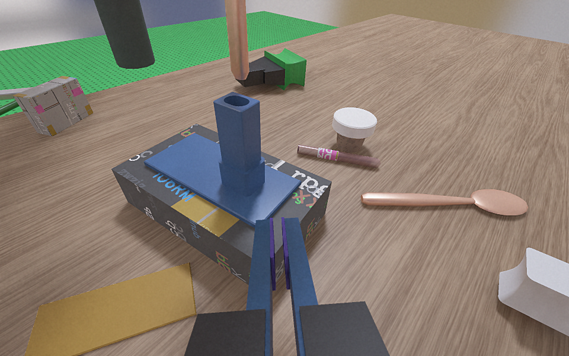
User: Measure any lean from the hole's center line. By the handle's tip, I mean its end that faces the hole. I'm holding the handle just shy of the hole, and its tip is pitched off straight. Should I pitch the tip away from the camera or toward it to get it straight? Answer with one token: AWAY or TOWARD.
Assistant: AWAY
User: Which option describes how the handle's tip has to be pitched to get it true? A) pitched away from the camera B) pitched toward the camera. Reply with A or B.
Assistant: A
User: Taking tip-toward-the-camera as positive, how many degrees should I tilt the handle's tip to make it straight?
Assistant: -6.2 degrees
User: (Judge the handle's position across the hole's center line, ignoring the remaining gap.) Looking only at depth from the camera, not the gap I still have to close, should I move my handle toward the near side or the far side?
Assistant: Toward the near side.
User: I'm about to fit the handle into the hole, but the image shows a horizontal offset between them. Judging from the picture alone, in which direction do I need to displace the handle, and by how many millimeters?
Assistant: Left, 2.9 mm.
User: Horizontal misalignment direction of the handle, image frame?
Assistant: right
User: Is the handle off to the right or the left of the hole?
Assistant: It's off to the right.
